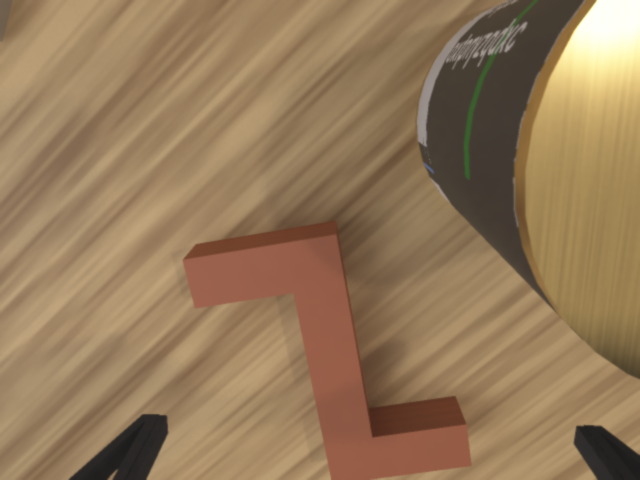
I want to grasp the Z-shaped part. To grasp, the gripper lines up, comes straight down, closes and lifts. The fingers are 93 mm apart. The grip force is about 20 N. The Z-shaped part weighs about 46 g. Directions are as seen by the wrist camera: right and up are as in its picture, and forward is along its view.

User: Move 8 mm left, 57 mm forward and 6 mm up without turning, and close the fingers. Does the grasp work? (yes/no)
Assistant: no
